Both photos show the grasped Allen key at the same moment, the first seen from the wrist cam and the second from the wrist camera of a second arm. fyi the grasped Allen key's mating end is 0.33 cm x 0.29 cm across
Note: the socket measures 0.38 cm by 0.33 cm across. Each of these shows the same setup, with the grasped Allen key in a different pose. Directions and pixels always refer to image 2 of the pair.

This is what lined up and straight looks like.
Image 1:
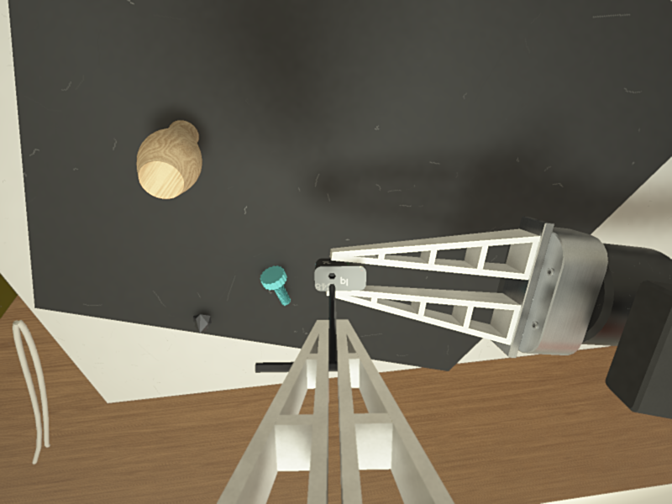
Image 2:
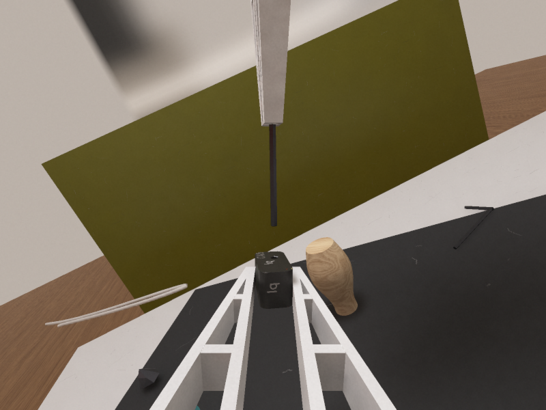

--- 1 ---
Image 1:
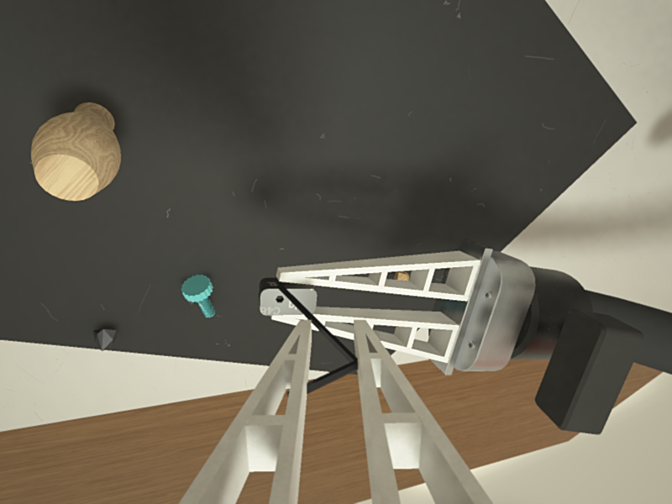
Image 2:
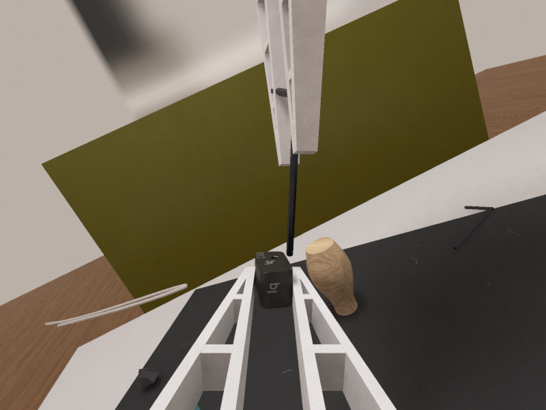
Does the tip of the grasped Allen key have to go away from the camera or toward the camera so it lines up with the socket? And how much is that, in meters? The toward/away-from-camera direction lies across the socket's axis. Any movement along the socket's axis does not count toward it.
Toward, 0.0018 m
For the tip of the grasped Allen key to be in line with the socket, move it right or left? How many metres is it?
Left, 0.0073 m
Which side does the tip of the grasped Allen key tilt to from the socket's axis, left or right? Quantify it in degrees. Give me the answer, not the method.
Left, 2.2°

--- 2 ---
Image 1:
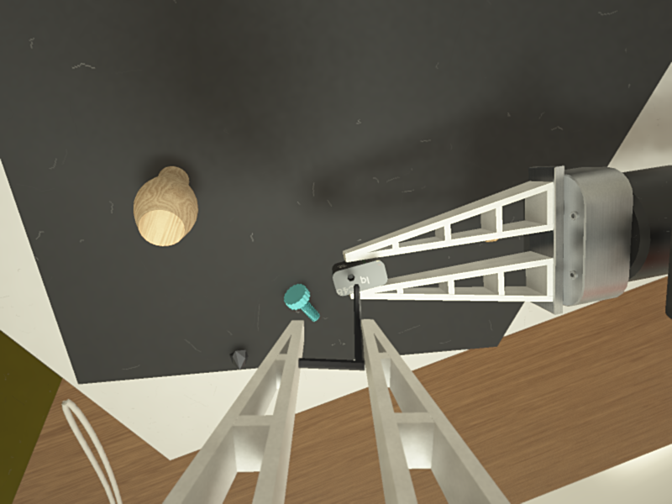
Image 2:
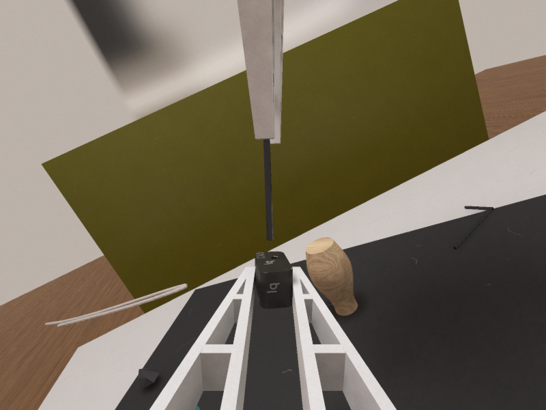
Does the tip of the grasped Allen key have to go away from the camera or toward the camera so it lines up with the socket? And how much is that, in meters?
Away, 0.0019 m
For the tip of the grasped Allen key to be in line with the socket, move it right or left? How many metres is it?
Right, 0.0020 m
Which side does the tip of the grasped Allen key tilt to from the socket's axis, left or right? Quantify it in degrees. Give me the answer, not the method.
Right, 0.9°

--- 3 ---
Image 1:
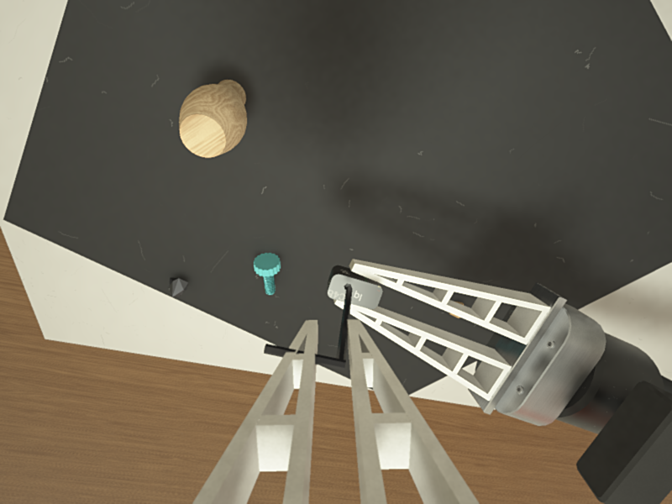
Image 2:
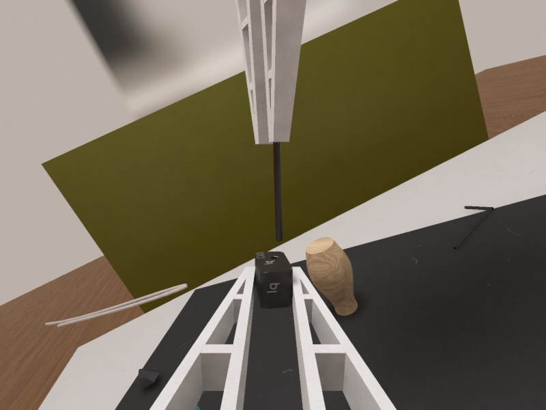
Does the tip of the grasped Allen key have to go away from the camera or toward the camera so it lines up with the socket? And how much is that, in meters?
Toward, 0.0007 m
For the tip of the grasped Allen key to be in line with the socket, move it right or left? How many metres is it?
Left, 0.0024 m
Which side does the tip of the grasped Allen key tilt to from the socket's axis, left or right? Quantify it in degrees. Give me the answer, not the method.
Right, 1.0°

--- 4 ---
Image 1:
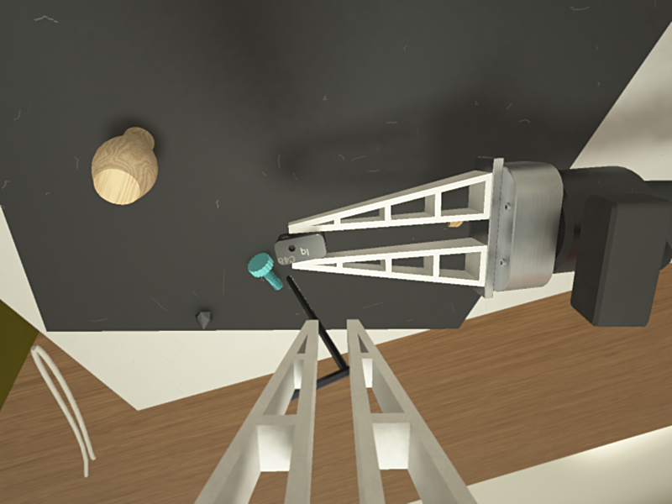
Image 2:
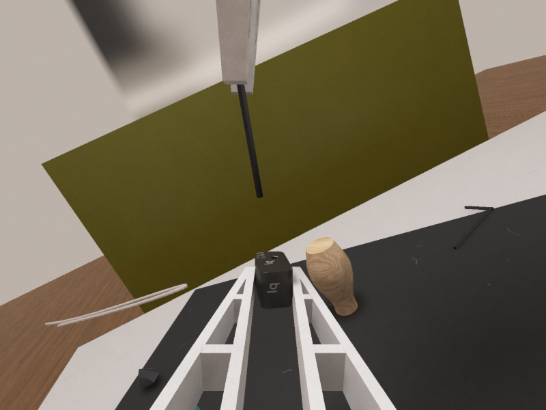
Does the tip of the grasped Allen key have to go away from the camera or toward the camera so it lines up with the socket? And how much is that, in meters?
Away, 0.0005 m
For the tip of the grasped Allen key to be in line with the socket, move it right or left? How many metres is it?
Right, 0.0063 m
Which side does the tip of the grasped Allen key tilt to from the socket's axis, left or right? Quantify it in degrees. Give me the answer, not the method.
Right, 7.1°

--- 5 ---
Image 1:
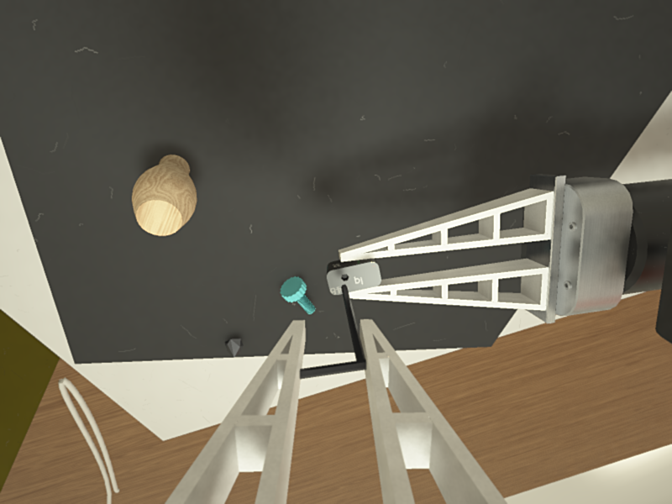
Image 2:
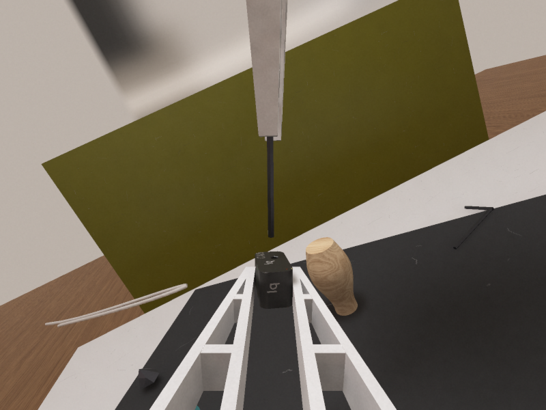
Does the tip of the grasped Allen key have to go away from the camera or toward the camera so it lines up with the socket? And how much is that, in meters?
Toward, 0.0010 m
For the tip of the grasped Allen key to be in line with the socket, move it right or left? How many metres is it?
Right, 0.0015 m
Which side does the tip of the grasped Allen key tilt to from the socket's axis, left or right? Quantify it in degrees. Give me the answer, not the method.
Left, 0.4°
